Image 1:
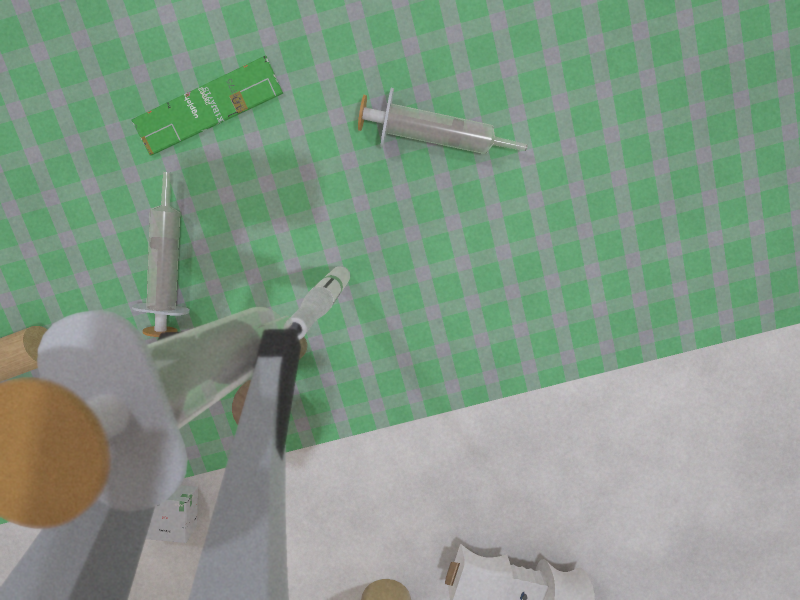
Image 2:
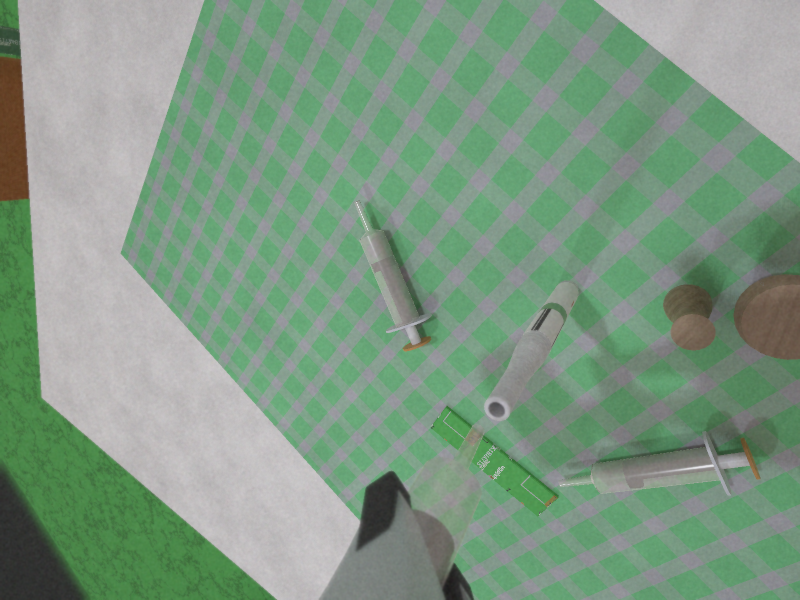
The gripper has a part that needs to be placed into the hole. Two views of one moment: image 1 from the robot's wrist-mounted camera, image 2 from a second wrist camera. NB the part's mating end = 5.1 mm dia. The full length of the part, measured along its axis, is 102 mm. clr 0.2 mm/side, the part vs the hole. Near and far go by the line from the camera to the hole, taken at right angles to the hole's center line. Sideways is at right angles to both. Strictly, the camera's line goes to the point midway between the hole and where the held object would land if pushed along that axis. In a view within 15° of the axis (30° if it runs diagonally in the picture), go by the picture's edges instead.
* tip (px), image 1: (286, 321)
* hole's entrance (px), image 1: (294, 329)
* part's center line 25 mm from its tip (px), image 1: (258, 336)
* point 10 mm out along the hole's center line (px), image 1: (288, 336)
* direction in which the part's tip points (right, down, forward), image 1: [0.09, -0.13, 0.99]
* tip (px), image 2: (478, 429)
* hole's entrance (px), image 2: (496, 409)
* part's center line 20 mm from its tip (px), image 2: (455, 474)
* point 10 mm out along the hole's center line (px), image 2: (487, 425)
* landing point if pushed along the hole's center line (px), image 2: (485, 417)
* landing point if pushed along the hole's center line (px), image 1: (291, 316)
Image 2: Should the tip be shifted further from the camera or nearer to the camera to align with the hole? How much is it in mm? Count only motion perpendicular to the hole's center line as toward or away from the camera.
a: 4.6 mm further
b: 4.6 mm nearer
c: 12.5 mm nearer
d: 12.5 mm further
b
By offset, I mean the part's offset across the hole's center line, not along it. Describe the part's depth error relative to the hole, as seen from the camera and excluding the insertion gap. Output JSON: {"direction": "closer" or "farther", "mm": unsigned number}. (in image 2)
{"direction": "farther", "mm": 4.6}
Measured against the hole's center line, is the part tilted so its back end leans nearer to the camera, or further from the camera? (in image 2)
further
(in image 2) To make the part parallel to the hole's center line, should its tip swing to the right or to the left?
right
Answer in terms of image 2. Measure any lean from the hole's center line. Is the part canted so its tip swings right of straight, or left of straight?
Left
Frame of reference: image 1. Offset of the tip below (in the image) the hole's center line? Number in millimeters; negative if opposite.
-4.8
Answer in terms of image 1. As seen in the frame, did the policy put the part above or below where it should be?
Above
